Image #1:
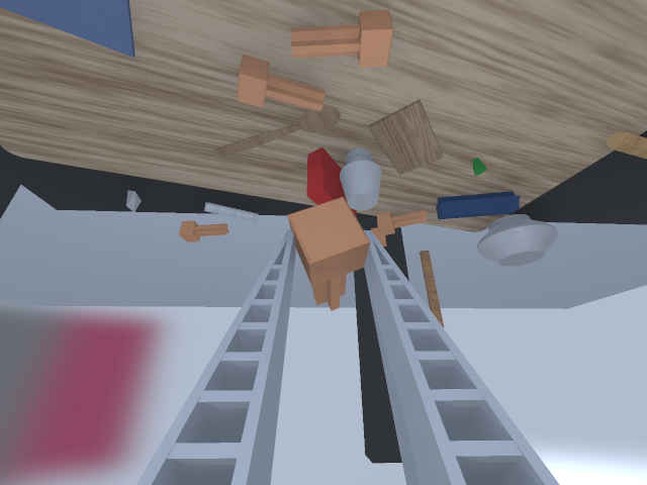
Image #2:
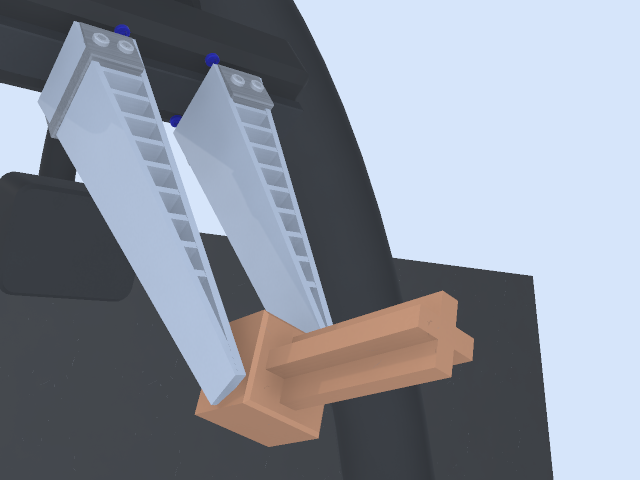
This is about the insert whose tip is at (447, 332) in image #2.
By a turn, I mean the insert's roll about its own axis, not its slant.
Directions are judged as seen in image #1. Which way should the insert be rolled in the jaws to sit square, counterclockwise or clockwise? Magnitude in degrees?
Clockwise, 22°

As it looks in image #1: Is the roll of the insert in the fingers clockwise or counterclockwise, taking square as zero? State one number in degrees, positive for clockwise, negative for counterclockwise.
-22

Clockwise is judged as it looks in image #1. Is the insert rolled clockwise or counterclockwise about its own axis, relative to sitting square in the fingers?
Counterclockwise

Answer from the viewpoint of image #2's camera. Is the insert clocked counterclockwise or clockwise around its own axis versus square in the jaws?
Clockwise
